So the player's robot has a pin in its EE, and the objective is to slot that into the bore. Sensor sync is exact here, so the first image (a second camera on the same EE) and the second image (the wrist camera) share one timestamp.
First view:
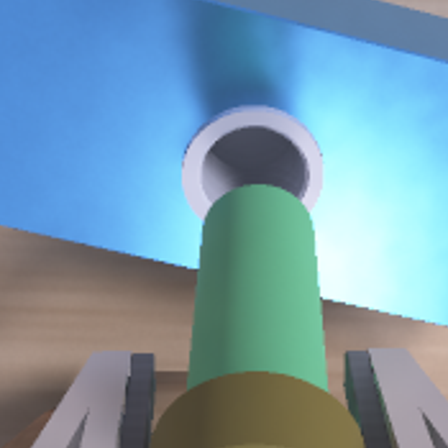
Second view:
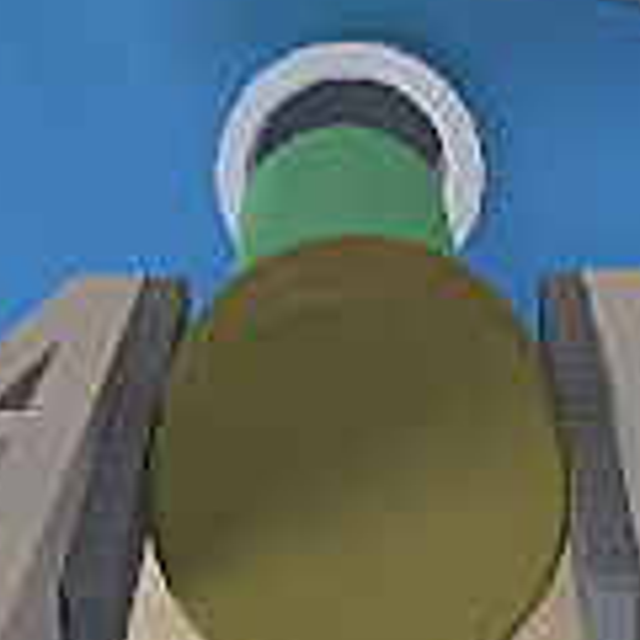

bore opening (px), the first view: [252, 176]
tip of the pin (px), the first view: [258, 234]
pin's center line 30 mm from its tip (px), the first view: [257, 398]
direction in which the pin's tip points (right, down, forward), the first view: [0.03, -0.47, 0.88]
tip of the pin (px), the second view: [343, 228]
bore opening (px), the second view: [349, 174]
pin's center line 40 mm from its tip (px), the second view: [357, 441]
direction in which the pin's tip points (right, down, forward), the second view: [-0.05, -0.06, 1.00]
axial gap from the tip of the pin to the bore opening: 1.49 cm
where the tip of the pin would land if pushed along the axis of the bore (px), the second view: [348, 175]
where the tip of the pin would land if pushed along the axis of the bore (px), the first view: [253, 176]

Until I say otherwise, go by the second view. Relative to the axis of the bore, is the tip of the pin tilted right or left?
left

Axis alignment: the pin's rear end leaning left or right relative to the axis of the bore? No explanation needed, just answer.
right

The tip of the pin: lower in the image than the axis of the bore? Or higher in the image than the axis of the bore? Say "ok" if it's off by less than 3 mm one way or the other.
ok
